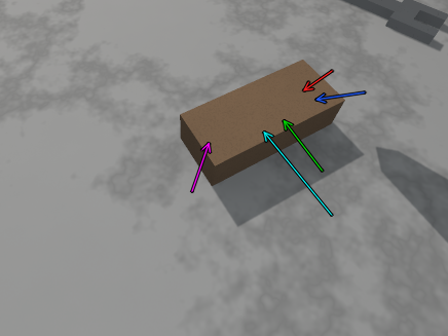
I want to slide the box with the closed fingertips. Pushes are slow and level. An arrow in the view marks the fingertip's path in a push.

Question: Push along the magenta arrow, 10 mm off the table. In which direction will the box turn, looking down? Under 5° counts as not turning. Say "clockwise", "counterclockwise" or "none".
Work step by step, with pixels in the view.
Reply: The push goes from (192, 191) to (208, 143).
In the view, it goes mostly up.
The center of mass is at (259, 119).
The push's line passes left of the center of mass.
Pushing up, left of the center of mass, turns it clockwise.
Answer: clockwise
